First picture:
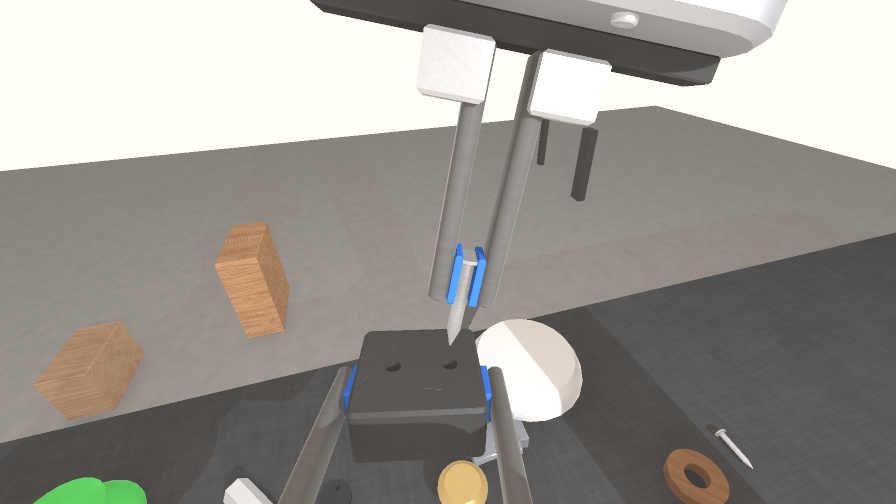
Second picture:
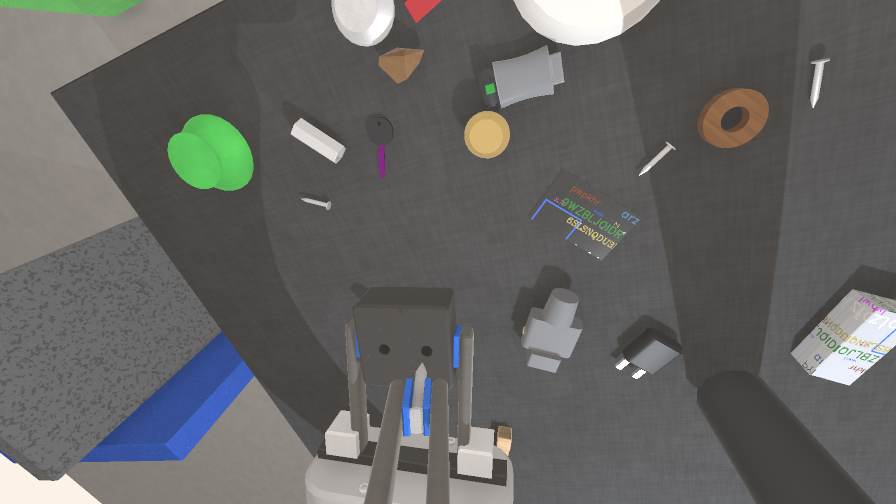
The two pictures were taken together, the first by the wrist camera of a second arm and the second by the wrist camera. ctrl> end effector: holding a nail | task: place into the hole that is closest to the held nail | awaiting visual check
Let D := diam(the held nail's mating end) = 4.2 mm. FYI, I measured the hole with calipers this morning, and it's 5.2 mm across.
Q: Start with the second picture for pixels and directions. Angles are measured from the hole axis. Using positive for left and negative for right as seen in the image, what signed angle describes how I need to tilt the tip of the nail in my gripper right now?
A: -9°
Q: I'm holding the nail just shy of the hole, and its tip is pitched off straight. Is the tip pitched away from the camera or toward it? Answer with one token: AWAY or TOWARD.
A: AWAY
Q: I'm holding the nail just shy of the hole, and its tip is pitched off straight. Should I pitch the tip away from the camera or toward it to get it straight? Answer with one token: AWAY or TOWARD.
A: TOWARD
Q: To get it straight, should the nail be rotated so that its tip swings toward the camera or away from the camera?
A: Toward the camera
